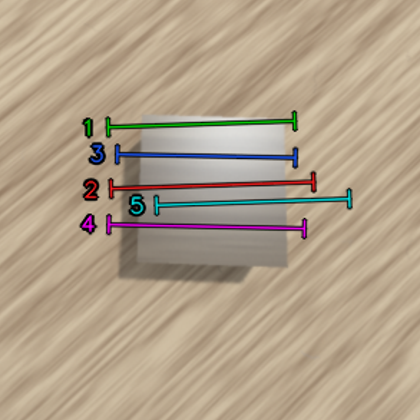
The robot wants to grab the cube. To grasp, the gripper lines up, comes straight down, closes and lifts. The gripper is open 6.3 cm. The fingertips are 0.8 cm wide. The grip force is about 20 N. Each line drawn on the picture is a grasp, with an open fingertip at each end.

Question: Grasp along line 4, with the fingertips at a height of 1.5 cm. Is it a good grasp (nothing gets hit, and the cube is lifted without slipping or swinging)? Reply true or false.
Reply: true
